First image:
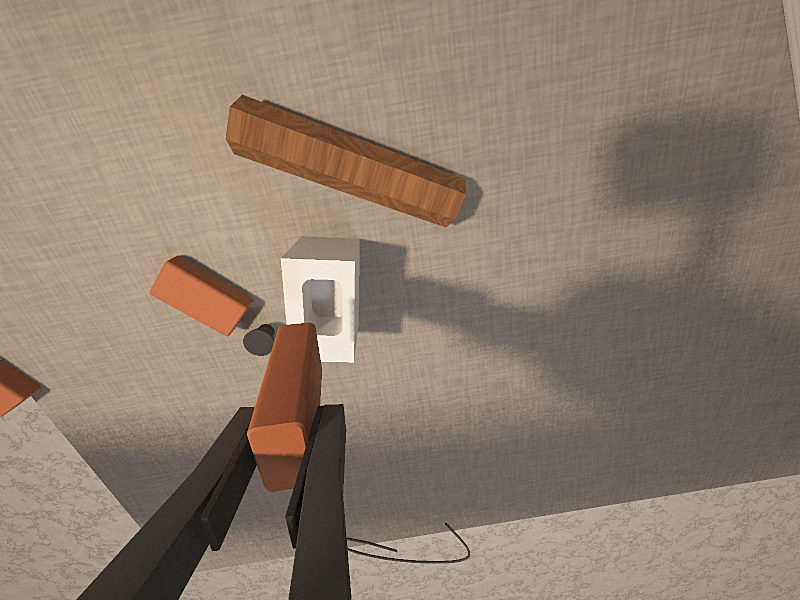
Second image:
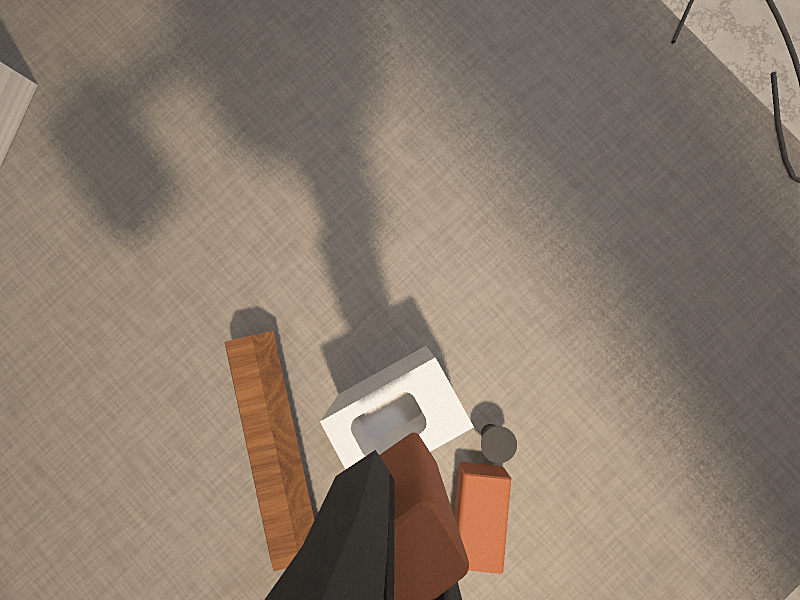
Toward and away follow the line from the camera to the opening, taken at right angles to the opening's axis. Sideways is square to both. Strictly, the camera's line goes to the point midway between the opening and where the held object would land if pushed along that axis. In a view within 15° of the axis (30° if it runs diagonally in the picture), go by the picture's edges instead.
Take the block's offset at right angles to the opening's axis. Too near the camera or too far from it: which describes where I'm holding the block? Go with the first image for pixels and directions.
Too far from it.

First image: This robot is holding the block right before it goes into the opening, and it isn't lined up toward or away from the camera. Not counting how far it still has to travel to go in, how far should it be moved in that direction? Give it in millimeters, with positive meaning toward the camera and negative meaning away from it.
+2.6 mm

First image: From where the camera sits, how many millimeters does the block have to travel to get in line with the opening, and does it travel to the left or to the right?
2.6 mm, to the right

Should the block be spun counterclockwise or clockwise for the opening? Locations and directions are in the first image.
Clockwise

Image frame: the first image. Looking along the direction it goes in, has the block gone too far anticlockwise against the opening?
Yes

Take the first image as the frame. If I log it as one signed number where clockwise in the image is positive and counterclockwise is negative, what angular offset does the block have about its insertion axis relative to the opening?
-5°

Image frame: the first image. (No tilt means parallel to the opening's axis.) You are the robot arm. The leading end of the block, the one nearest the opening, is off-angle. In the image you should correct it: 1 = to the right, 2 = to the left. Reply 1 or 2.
1

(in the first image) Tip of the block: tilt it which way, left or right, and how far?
7° to the right
